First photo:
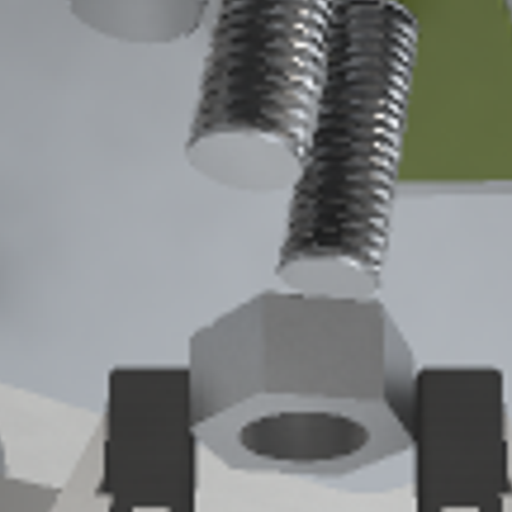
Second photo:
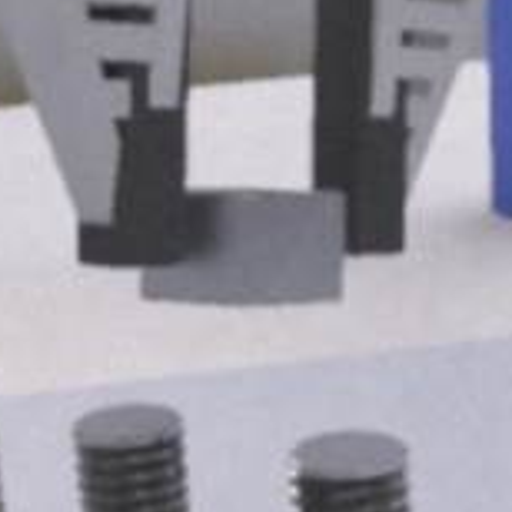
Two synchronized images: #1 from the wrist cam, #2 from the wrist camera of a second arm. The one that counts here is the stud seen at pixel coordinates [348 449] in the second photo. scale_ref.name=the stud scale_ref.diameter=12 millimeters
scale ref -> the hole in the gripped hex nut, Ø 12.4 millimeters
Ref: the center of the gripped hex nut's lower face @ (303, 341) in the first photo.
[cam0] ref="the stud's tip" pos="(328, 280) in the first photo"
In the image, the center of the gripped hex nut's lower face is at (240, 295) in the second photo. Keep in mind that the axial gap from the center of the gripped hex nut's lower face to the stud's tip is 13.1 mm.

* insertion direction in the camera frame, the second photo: [0.03, 0.96, 0.28]
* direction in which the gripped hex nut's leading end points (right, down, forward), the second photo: [-0.03, 0.99, 0.12]
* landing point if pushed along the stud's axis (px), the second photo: (248, 422)
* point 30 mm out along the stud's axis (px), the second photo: (335, 134)
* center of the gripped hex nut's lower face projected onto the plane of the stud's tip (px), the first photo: (323, 223)
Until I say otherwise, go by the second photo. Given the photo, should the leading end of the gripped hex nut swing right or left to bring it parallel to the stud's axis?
right
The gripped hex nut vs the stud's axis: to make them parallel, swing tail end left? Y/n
yes
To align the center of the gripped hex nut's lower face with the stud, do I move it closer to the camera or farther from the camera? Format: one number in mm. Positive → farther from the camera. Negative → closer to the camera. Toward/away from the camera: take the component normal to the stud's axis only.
-9
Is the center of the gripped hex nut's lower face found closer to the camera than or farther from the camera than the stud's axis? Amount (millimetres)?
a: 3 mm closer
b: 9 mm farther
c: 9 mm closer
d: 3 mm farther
b
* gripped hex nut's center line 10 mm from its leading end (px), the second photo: (242, 193)
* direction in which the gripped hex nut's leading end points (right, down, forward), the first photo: [0.00, -0.93, 0.36]
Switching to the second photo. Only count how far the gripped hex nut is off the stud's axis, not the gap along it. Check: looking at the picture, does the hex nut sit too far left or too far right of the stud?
Too far left
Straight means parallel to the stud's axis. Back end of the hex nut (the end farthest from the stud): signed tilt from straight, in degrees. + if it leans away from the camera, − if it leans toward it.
9°
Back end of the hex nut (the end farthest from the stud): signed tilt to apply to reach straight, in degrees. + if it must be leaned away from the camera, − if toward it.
-9°
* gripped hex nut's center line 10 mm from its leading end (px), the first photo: (303, 435)
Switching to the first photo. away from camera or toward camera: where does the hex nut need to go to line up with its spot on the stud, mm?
away from camera, 13 mm
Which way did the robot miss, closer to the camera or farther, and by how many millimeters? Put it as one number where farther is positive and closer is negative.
-13 mm
